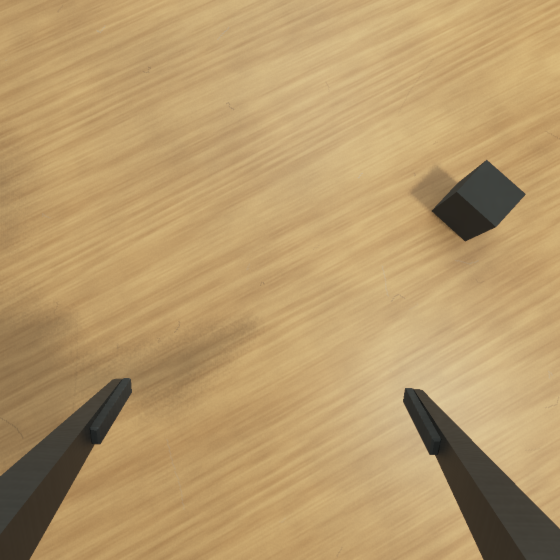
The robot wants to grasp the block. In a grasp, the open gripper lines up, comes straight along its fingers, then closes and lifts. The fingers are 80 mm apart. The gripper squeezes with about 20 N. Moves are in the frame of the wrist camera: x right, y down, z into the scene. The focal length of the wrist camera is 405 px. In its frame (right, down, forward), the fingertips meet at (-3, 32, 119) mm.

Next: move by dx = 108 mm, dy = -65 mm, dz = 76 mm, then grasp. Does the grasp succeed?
No

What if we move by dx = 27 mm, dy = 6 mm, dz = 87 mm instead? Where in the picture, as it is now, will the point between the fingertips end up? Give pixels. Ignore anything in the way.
(326, 354)

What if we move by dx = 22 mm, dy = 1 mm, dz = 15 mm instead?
(335, 380)

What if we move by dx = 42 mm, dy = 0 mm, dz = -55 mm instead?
(520, 482)

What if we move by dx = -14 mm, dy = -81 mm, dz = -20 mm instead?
(209, 79)
